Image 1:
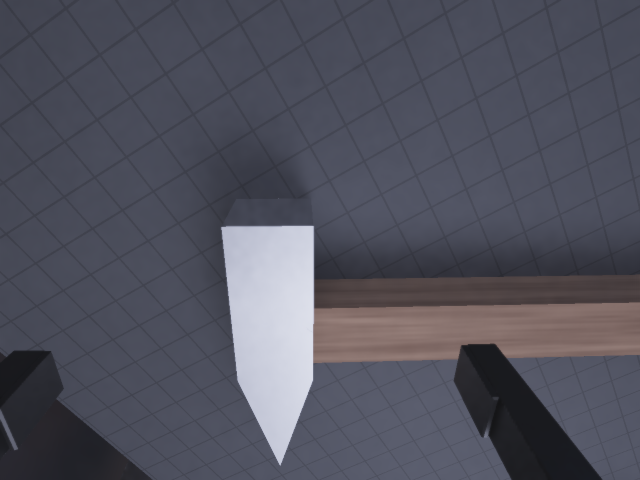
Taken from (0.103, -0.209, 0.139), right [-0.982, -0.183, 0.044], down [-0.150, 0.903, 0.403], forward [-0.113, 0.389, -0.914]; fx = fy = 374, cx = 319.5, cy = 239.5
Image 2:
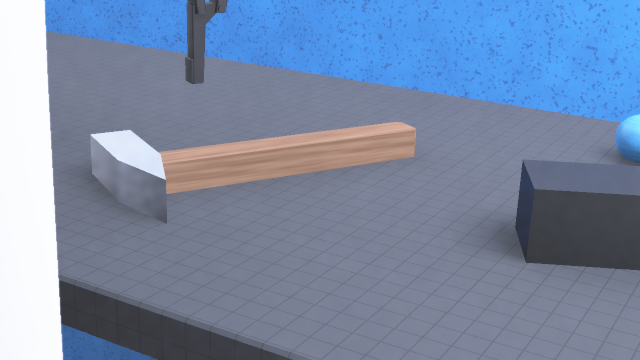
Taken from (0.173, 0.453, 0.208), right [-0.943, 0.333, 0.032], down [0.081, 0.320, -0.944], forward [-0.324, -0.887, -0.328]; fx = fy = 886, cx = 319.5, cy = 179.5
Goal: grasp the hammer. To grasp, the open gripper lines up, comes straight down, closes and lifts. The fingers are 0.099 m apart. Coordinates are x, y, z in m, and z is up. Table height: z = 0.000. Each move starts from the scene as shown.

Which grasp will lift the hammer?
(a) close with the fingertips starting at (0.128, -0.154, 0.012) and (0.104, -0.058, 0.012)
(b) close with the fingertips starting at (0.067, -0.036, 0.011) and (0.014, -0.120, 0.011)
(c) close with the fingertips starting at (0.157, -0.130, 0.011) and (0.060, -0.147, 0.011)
(c)
